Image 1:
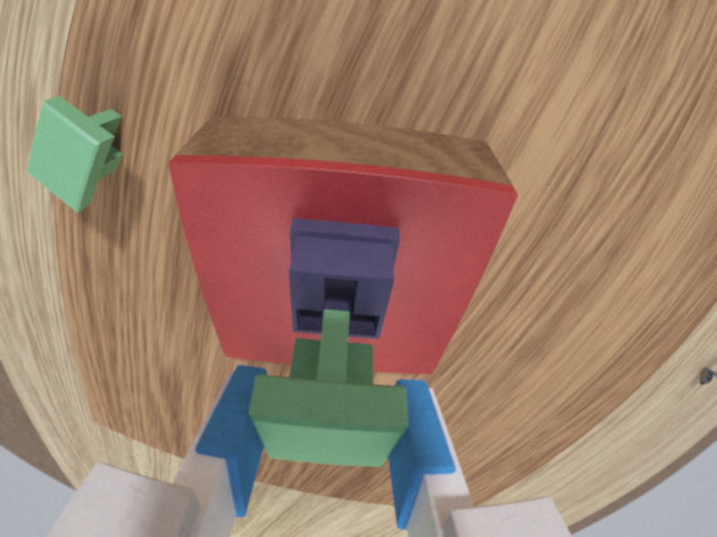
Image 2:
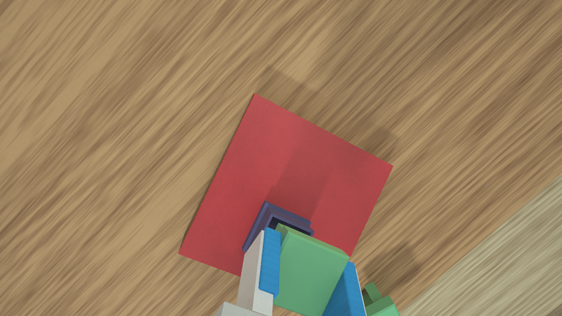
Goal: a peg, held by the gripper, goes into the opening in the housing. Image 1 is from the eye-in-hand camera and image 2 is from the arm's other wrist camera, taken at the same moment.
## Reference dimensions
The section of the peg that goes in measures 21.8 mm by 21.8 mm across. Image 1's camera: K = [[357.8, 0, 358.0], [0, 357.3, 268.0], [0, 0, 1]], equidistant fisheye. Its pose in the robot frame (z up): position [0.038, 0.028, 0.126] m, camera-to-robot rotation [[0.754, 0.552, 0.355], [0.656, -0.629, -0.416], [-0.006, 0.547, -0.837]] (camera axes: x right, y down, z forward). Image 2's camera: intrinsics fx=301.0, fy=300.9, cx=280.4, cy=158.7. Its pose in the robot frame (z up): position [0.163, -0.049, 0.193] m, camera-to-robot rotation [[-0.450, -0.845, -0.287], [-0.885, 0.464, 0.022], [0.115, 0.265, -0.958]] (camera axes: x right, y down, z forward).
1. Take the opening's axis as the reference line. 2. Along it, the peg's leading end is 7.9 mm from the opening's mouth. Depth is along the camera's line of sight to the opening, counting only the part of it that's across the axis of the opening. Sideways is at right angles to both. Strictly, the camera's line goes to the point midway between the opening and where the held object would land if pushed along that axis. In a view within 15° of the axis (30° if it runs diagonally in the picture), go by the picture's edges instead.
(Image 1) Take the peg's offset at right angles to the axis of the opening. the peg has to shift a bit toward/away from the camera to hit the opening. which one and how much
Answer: toward, 1 mm
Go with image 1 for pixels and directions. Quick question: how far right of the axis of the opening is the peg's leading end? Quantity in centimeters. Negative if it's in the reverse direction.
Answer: 0.0
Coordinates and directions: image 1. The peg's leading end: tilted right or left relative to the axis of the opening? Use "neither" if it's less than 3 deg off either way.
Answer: neither
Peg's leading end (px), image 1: (335, 333)
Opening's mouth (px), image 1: (338, 308)
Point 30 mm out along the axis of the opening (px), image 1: (331, 406)
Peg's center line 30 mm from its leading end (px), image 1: (326, 439)
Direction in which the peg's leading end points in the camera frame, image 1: [0.03, -0.70, 0.71]
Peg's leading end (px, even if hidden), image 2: (287, 249)
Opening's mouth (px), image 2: (282, 245)
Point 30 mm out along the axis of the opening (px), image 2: (296, 269)
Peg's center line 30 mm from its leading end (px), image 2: (303, 275)
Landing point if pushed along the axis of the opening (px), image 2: (284, 243)
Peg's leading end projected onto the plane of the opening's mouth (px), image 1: (336, 310)
